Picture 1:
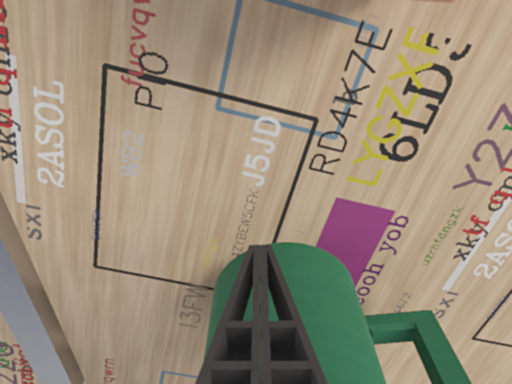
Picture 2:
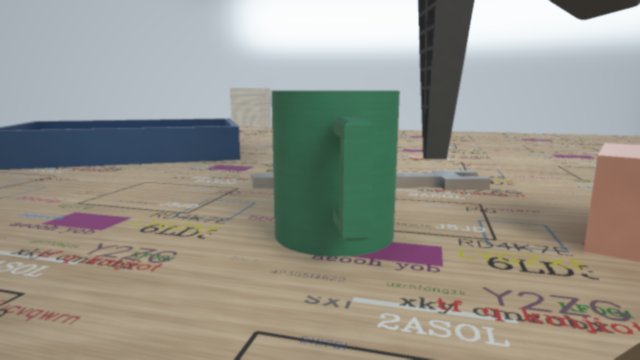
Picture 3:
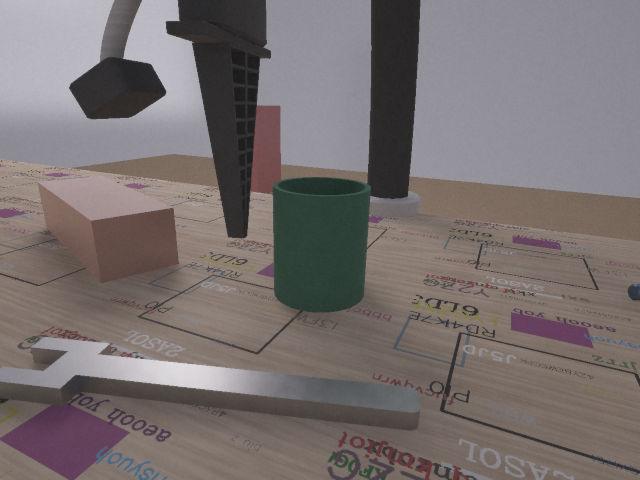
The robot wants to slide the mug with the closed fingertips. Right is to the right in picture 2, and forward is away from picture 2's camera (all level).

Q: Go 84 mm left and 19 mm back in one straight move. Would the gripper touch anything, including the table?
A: Yes
